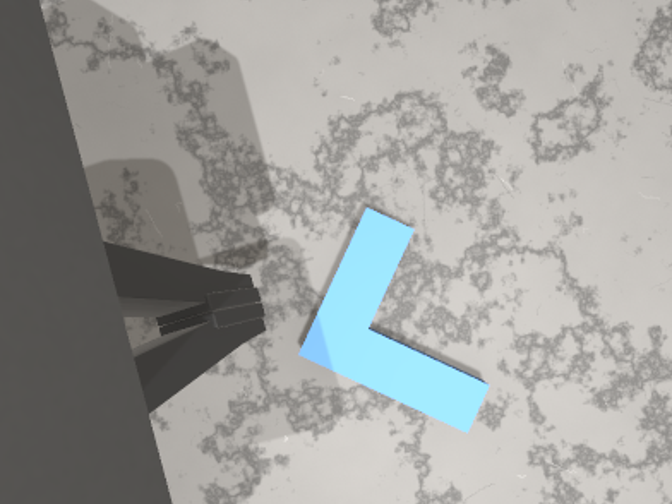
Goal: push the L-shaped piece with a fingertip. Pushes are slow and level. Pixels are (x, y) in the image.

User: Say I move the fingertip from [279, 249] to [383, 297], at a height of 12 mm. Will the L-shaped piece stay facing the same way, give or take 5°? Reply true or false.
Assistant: false
